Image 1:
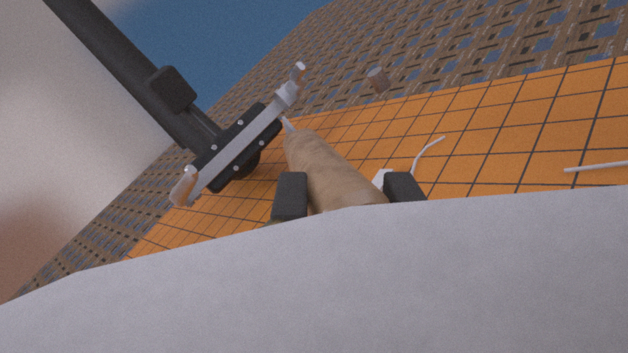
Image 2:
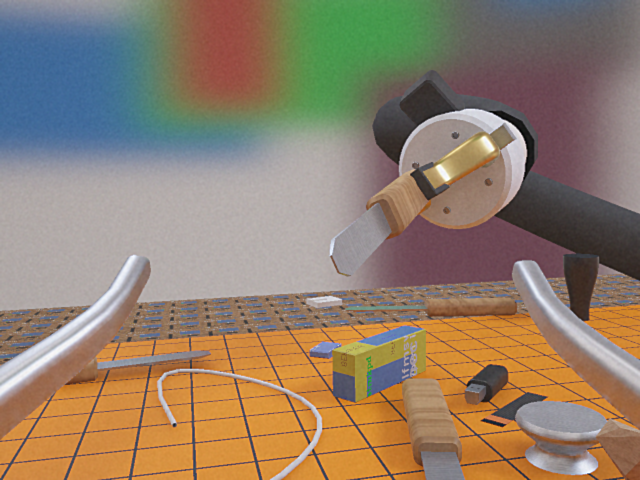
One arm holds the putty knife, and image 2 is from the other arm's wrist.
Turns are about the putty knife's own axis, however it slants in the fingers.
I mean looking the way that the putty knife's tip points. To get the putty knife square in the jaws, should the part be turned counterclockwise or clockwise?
clockwise
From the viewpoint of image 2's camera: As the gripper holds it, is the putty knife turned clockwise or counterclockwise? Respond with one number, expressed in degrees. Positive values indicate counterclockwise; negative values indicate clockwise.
-14
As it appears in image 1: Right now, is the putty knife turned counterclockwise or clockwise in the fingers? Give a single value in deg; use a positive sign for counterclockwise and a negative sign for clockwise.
+14
